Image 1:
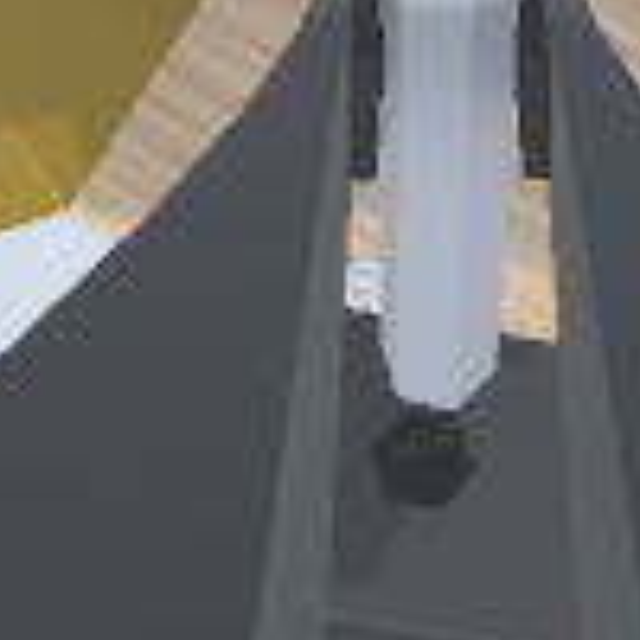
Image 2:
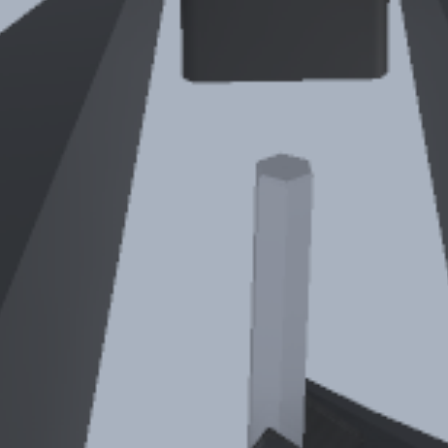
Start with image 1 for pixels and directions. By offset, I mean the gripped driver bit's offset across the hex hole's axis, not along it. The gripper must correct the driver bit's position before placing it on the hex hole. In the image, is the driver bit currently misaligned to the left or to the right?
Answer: To the right
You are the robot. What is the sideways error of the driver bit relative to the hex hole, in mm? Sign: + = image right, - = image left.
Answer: +1.4 mm
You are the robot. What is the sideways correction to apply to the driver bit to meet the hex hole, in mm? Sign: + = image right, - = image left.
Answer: -1.4 mm
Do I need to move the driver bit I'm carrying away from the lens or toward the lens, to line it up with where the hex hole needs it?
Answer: I need to move it away from the lens.
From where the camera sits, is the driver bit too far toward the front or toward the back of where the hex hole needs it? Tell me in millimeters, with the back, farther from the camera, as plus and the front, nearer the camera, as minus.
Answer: -1.5 mm
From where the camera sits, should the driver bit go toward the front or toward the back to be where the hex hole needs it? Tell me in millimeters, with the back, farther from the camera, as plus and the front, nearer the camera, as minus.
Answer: +1.5 mm
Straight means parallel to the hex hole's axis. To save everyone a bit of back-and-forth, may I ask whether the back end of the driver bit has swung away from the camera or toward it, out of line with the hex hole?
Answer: Away
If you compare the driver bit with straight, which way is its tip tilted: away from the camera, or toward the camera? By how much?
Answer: Toward the camera, 2 degrees
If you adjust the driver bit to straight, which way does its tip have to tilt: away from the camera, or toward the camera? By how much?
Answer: Away from the camera, 2 degrees
